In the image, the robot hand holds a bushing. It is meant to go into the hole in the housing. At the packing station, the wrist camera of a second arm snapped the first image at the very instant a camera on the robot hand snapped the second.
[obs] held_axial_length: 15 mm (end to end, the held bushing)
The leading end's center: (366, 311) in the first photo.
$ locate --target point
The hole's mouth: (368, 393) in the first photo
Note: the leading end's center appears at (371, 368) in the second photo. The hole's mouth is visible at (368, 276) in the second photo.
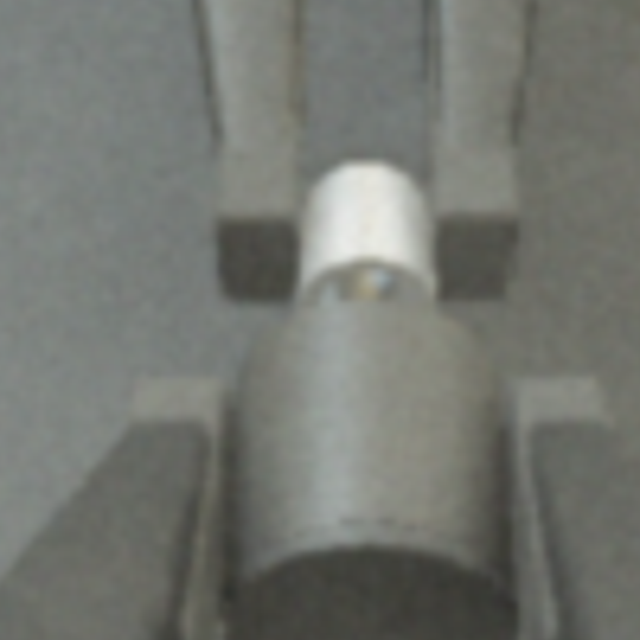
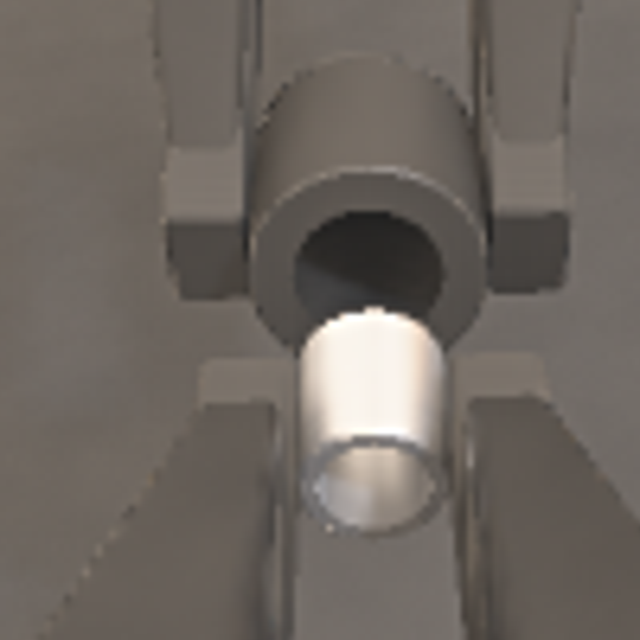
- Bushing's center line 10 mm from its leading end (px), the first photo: (366, 248)
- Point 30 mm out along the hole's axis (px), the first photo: (368, 170)
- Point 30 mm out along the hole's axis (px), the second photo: (370, 475)
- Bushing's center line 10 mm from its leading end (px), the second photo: (373, 446)
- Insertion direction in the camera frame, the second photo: [-0.01, -0.56, 0.83]
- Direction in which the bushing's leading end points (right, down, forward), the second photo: [-0.01, -0.64, 0.77]
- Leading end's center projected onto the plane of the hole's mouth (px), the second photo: (370, 294)
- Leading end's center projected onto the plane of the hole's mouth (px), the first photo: (366, 409)
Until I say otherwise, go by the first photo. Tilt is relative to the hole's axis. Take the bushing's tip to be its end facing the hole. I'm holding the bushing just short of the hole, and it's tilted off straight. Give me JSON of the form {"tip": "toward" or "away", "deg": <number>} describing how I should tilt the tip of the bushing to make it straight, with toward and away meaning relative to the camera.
{"tip": "away", "deg": 6}
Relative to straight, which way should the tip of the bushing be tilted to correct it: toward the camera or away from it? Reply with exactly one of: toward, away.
away
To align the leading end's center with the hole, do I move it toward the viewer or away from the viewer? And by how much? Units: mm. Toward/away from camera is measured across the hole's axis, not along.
Toward, 2 mm
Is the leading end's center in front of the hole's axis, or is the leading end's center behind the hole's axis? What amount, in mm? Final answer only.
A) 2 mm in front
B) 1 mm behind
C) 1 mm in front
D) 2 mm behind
D
